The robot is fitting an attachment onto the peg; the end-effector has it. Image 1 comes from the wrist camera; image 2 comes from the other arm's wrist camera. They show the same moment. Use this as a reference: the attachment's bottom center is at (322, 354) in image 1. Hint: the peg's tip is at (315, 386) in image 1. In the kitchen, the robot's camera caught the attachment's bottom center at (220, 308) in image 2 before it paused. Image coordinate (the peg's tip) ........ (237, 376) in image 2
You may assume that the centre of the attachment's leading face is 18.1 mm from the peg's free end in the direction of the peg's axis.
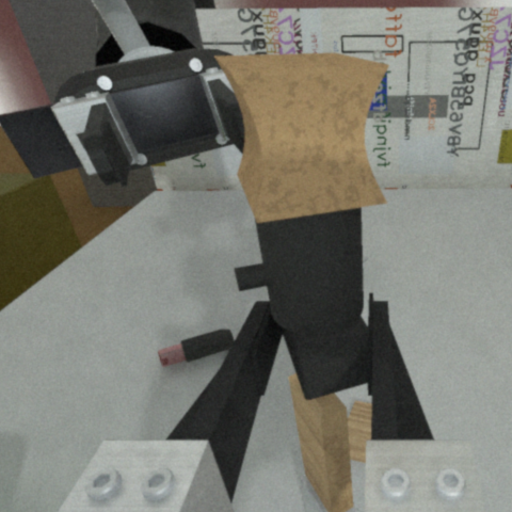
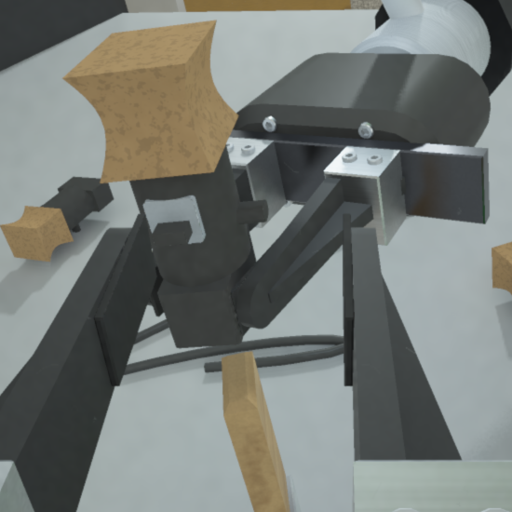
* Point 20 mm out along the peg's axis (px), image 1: (309, 336)
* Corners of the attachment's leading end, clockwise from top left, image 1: (280, 329), (335, 317), (371, 383), (305, 402)
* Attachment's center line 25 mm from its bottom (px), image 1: (314, 275)
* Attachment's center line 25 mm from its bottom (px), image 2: (197, 227)
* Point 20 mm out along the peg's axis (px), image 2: (220, 318)
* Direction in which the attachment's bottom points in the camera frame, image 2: [0.14, 0.84, 0.53]
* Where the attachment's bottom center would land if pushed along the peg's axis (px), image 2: (235, 359)
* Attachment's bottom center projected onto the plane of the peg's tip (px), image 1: (327, 400)
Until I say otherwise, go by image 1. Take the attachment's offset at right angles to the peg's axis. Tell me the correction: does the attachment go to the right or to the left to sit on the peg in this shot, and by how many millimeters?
To the left, 3.0 millimeters
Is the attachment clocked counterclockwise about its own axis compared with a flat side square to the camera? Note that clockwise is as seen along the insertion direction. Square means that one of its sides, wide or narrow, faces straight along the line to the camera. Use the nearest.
Yes
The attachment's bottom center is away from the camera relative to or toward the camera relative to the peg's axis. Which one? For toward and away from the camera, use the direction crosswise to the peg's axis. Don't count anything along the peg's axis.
Toward
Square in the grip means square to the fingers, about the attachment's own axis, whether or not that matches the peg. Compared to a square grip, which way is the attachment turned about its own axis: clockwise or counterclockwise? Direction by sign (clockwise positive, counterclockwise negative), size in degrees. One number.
-22.1
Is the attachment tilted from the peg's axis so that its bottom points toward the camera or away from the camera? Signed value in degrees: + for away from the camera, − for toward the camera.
0.5
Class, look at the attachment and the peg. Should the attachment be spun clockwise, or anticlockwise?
anticlockwise
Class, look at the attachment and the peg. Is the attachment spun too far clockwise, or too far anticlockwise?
clockwise
